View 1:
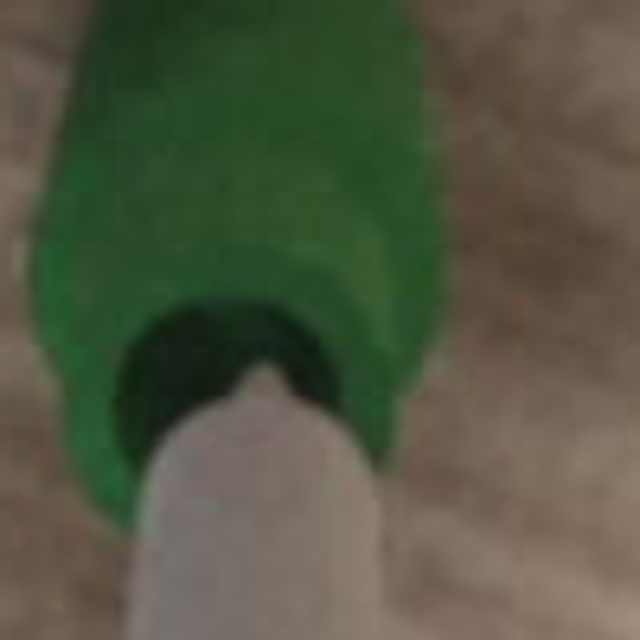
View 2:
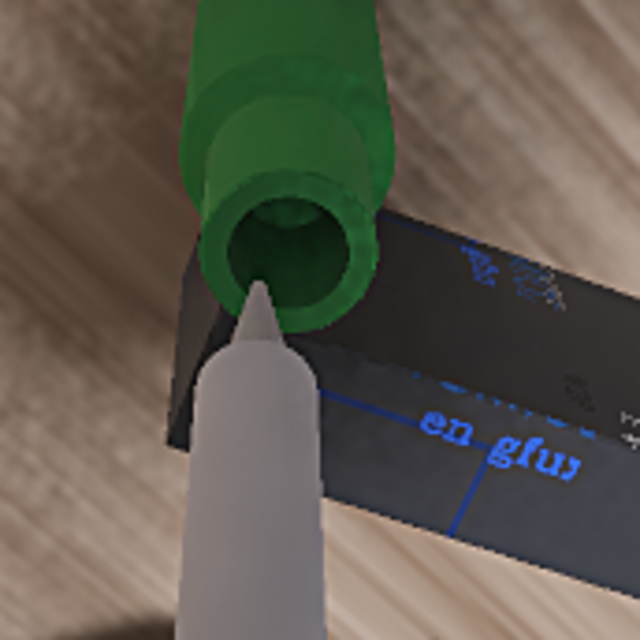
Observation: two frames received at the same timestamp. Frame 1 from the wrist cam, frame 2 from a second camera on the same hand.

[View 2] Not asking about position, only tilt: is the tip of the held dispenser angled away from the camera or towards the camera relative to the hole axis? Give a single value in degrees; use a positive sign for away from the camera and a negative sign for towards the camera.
0
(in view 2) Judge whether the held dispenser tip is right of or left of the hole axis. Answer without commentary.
left
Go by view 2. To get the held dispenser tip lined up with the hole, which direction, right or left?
right
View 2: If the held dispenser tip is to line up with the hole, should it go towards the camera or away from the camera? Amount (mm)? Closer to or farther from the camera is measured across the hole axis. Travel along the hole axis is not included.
towards, 2 mm
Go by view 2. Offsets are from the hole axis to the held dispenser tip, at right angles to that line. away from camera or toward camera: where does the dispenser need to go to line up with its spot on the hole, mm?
toward camera, 2 mm
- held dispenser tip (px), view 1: (263, 377)
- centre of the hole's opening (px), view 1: (226, 408)
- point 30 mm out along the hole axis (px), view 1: (216, 565)
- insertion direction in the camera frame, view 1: [0.11, -0.38, 0.92]
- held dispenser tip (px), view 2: (258, 287)
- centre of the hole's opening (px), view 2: (288, 254)
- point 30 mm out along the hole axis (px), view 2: (289, 375)
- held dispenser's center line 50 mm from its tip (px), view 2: (253, 524)
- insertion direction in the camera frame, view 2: [0.00, -0.49, 0.87]
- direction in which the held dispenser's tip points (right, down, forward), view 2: [0.00, -0.49, 0.87]
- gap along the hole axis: 5 mm
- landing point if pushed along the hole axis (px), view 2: (259, 270)
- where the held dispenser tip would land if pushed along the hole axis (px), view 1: (264, 356)
